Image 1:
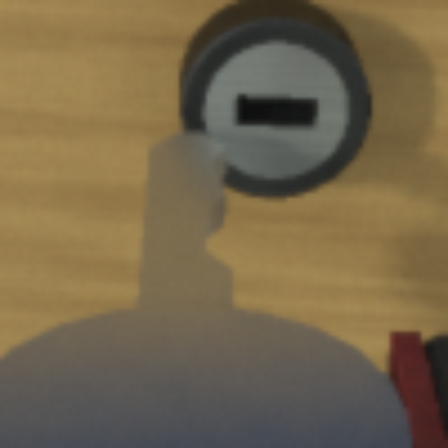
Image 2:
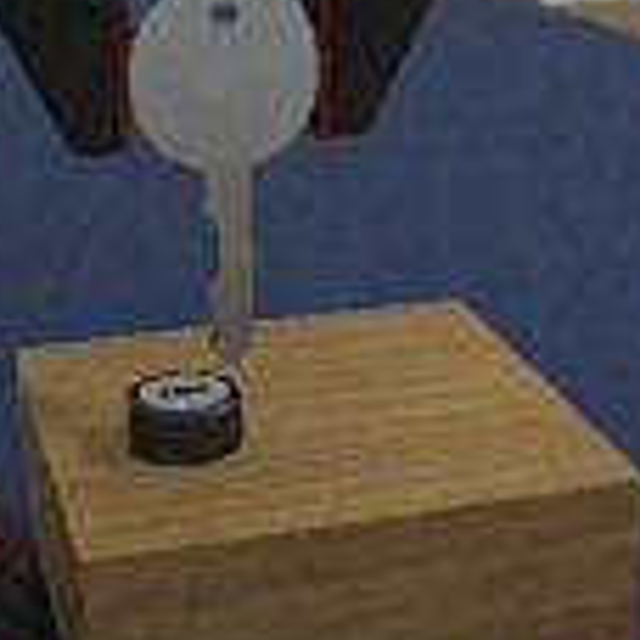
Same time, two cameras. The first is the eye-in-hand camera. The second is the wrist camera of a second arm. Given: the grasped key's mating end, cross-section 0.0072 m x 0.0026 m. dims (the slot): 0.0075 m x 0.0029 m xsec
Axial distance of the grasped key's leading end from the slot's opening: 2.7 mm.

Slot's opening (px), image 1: (276, 111)
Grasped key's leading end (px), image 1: (190, 145)
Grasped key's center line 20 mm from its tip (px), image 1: (188, 256)
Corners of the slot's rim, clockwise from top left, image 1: (236, 94), (318, 98), (315, 128), (234, 124)
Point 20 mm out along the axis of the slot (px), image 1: (292, 199)
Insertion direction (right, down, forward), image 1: [-0.06, -0.27, 0.96]
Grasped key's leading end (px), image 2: (229, 362)
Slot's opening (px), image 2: (183, 391)
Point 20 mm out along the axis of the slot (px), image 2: (178, 264)
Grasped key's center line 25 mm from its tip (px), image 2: (224, 201)
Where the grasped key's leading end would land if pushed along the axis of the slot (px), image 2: (229, 378)
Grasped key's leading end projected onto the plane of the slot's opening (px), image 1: (190, 135)
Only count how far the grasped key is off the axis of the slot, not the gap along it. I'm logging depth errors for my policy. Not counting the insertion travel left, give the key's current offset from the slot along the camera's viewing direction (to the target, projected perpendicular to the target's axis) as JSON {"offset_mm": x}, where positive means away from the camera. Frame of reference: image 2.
{"offset_mm": 4.2}
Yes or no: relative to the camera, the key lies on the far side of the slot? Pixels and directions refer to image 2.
Yes
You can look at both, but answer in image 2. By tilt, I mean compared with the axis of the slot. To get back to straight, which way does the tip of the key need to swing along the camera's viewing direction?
Away from the camera
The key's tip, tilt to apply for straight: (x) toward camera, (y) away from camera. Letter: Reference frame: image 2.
y
